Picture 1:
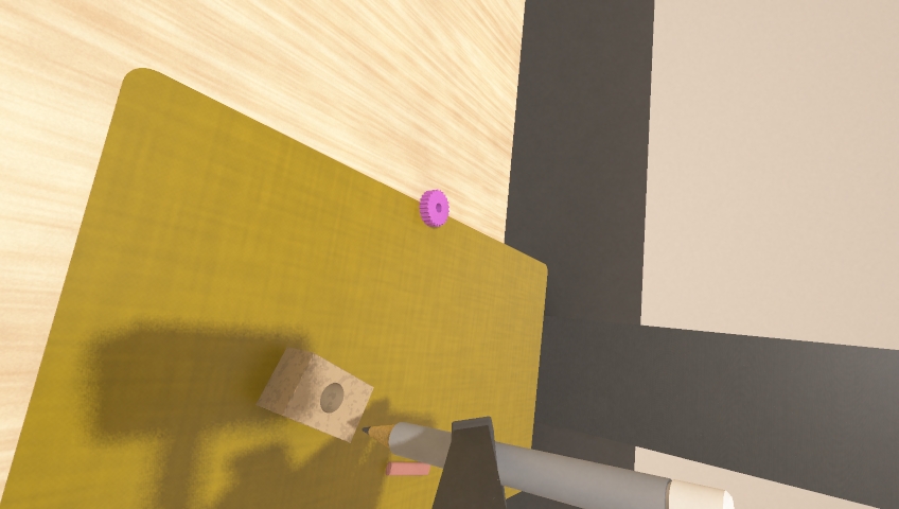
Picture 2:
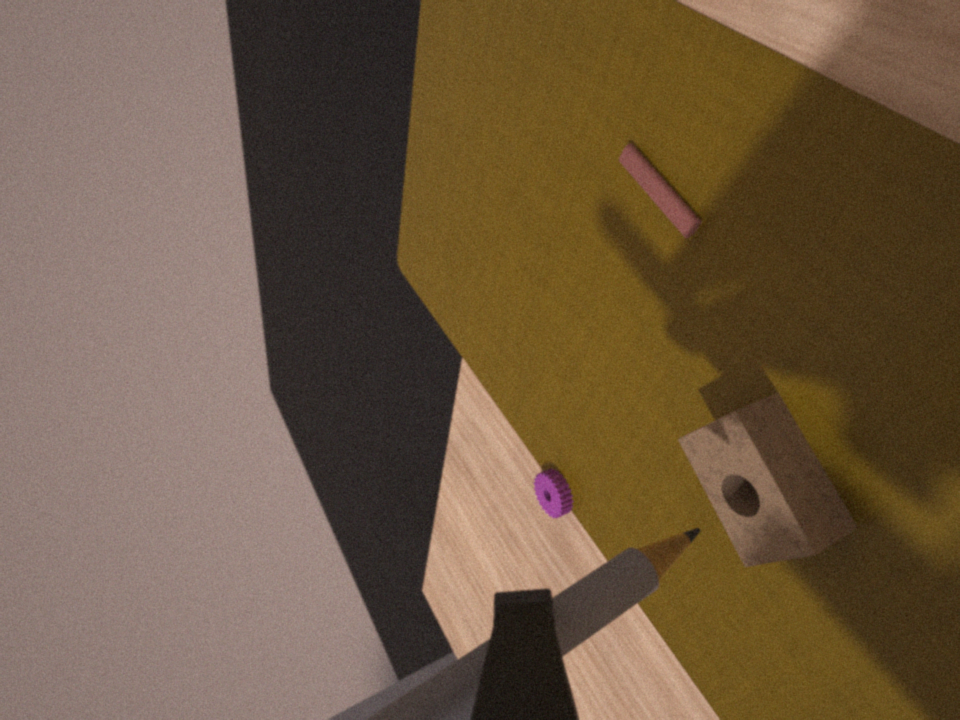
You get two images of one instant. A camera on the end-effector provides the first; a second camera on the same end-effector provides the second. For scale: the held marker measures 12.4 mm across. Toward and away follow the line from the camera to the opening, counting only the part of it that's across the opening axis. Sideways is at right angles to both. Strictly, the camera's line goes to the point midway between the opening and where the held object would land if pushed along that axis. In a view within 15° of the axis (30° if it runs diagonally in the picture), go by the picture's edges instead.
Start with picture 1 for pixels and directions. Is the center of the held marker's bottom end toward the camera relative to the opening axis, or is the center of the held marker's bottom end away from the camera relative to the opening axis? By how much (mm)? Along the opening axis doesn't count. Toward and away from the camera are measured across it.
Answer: Toward, 2.4 mm

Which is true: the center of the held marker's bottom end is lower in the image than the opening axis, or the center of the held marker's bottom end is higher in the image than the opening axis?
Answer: Lower

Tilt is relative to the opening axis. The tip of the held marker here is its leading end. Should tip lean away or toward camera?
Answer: toward

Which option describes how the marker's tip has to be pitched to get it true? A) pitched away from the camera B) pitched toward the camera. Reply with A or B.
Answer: B
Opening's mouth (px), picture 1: (332, 397)
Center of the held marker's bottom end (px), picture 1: (362, 429)
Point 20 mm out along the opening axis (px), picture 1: (360, 406)
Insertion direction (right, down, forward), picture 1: [-0.81, -0.01, 0.59]
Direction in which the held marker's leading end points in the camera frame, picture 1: [-0.78, 0.09, 0.62]
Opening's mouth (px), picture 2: (740, 495)
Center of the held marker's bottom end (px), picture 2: (698, 529)
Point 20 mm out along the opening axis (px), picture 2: (696, 518)
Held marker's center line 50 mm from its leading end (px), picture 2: (561, 623)
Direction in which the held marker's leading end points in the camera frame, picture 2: [0.83, -0.34, 0.44]
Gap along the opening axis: 28.3 mm
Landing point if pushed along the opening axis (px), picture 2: (762, 495)
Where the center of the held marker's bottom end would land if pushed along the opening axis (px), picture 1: (321, 414)

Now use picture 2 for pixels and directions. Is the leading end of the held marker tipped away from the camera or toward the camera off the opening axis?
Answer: Toward
